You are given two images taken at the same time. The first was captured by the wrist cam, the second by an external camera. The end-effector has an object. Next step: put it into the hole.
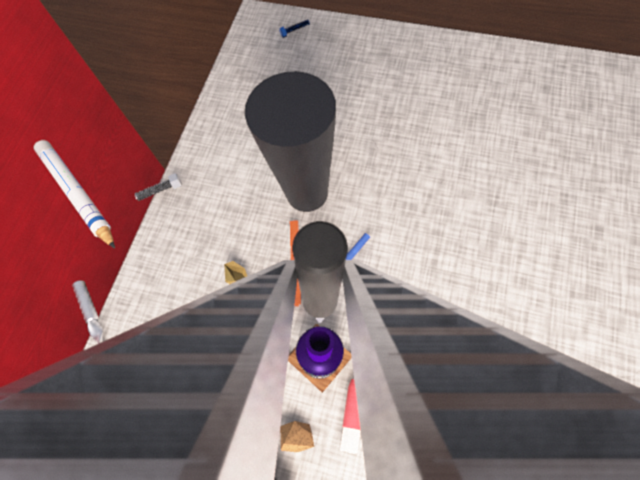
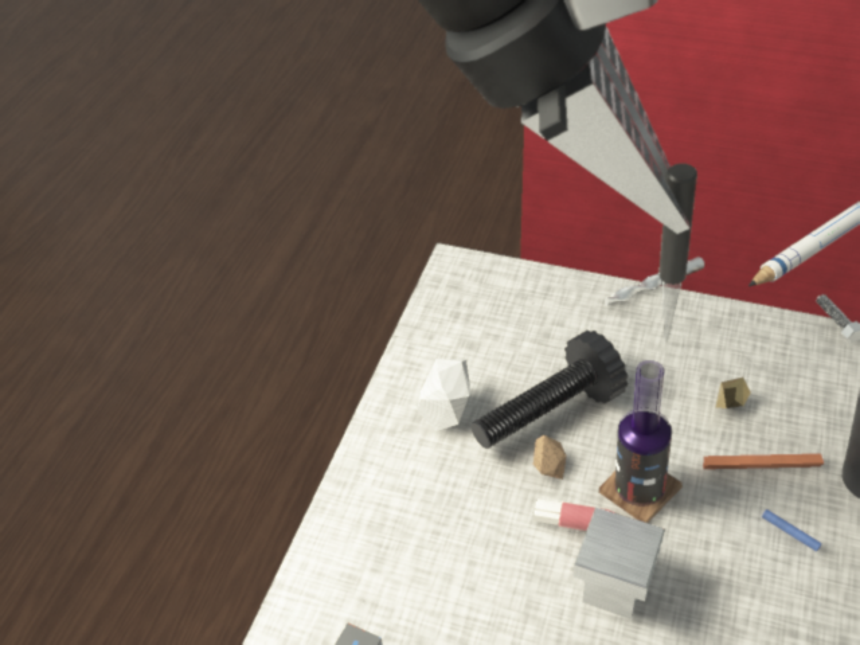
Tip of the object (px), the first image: [320, 320]
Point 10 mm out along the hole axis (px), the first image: [319, 338]
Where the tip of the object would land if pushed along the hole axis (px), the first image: [320, 328]
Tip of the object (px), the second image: [666, 340]
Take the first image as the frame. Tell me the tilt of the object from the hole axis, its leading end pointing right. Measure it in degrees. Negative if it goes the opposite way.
0.0
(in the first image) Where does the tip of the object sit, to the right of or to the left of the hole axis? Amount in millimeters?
Right, 0.1 mm
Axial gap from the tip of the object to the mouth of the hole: 25.2 mm
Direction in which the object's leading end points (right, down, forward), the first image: [0.00, 0.32, 0.95]
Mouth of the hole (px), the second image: [650, 370]
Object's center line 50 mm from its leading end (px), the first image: [320, 300]
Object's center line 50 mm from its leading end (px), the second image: [672, 274]
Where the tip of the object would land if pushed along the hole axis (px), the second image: [663, 370]
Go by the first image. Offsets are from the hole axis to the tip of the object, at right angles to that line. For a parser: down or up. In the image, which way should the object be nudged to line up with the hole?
down
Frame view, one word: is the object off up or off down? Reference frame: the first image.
up
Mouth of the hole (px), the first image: [319, 341]
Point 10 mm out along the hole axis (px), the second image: [651, 359]
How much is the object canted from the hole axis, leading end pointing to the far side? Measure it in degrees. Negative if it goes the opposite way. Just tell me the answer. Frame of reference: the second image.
0.1
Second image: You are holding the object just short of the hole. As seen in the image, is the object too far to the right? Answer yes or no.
Yes
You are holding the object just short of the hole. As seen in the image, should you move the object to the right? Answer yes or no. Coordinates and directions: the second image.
No
